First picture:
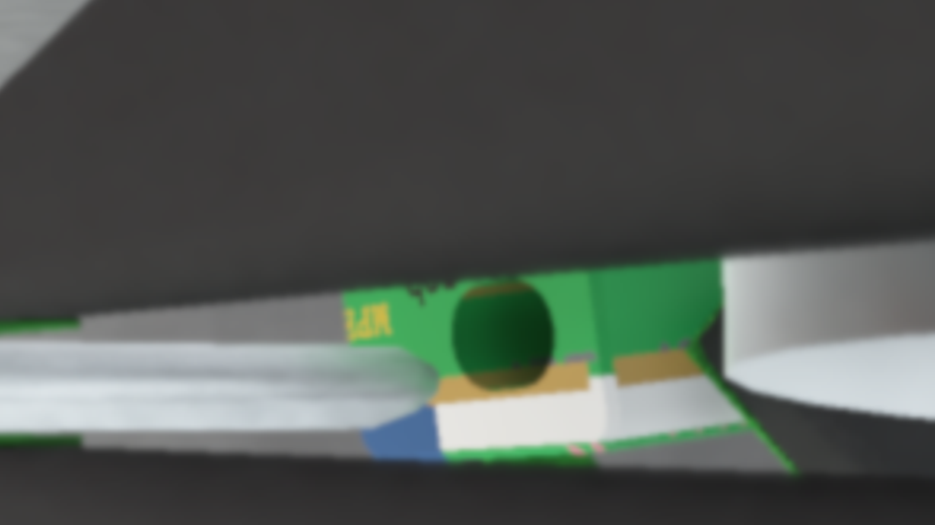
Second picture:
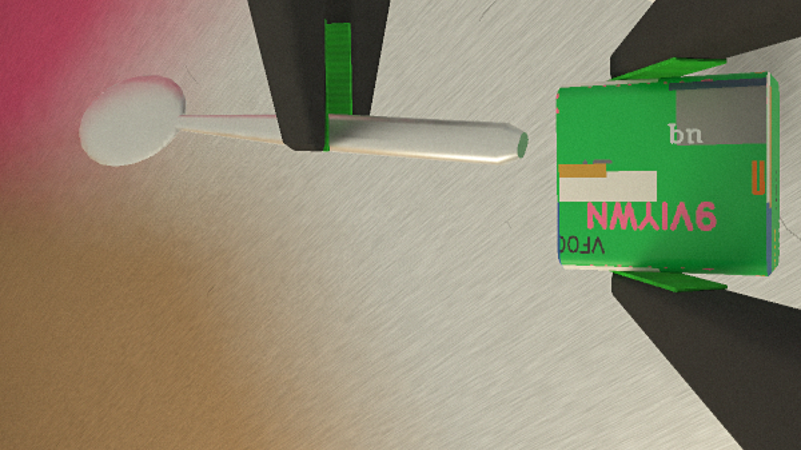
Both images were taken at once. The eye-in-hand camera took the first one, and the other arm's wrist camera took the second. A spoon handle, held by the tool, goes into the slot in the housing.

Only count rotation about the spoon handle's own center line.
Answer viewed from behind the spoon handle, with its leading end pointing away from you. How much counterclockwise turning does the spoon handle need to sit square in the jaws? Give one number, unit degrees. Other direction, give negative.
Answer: -28

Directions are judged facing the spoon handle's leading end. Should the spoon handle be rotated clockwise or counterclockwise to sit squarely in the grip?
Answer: counterclockwise
